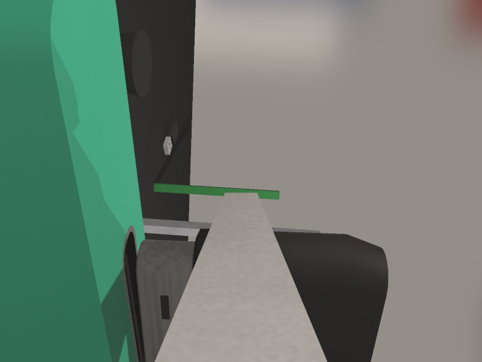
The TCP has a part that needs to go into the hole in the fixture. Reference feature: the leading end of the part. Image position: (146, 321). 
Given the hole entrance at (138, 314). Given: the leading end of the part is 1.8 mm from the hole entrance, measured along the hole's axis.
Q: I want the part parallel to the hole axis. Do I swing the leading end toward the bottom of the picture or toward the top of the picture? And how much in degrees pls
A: 2 deg down
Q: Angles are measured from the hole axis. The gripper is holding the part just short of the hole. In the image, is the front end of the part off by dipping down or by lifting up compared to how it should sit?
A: up
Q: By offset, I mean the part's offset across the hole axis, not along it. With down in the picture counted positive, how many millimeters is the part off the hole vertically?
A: 1 mm
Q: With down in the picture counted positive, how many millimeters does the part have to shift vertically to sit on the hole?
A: -1 mm
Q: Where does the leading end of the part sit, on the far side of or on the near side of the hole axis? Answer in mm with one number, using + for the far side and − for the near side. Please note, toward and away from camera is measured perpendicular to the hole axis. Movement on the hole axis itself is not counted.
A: -1
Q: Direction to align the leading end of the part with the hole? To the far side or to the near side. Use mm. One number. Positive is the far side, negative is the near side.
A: +1
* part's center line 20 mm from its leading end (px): (255, 325)
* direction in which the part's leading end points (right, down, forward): [-1.00, -0.04, 0.01]
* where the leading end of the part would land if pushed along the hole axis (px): (136, 321)
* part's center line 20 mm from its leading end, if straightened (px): (255, 321)
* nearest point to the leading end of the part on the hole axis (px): (148, 314)
